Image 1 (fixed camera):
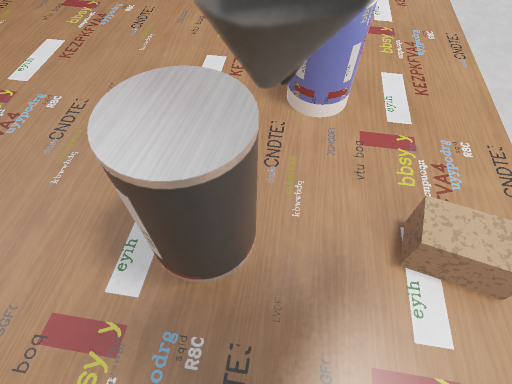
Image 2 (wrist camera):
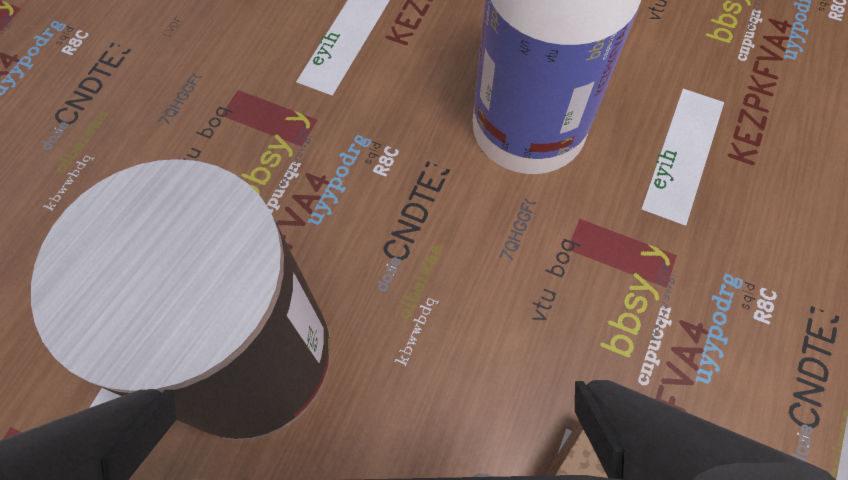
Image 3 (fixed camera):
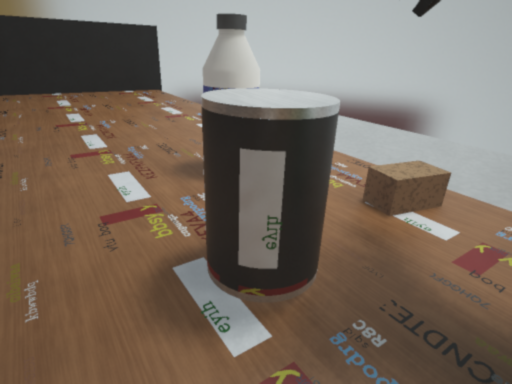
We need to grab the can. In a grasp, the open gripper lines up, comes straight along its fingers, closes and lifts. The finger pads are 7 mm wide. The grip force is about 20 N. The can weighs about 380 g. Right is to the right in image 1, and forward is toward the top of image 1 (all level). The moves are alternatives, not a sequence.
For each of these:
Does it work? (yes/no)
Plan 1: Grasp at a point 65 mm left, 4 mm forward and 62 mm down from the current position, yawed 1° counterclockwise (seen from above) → no
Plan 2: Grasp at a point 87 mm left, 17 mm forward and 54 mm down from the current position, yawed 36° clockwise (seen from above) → yes
